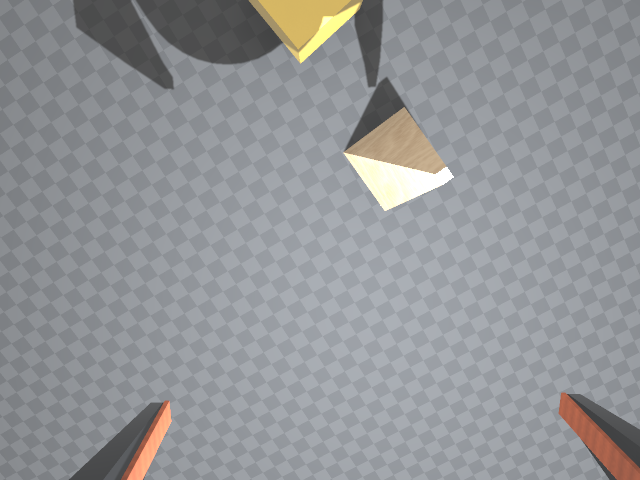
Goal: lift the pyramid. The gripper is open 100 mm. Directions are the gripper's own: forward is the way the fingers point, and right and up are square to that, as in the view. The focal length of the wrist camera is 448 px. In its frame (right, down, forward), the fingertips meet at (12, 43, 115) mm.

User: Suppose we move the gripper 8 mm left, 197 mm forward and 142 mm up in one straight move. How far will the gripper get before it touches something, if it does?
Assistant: All the way

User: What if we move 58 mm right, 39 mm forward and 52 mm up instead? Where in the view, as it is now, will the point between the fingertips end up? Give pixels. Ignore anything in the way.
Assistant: (534, 184)

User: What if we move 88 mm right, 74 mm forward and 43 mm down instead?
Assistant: (545, 390)

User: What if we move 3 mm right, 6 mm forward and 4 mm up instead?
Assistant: (373, 378)

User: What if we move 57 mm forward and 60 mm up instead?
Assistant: (349, 159)

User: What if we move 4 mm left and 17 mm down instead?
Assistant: (350, 463)

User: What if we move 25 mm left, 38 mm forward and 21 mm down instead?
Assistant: (280, 398)
